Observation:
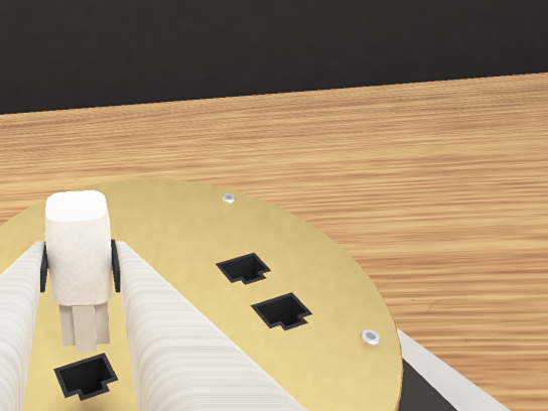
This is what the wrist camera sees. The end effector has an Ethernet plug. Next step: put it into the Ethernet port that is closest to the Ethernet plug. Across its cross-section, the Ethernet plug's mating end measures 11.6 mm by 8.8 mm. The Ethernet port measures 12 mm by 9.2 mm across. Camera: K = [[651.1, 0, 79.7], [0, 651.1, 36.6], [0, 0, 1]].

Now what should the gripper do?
Tilt the Ethernet plug's rear end 2.0 deg right, pivoting on its tip. Roll it 20.1 deg counterclockwise, as seen from its rear end. Shift the Ethernet plug 0.6 mm left and 0.9 mm closer to the camera. Then guide it straight in.

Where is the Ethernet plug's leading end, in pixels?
(86, 335)

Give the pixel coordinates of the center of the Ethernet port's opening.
(85, 374)

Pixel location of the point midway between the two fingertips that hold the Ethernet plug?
(80, 248)

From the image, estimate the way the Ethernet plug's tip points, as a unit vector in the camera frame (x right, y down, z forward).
[0.07, 0.93, 0.37]

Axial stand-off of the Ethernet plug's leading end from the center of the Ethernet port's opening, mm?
12.1 mm

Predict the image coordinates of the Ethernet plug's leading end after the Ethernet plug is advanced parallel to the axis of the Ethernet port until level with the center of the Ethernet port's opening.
(87, 371)
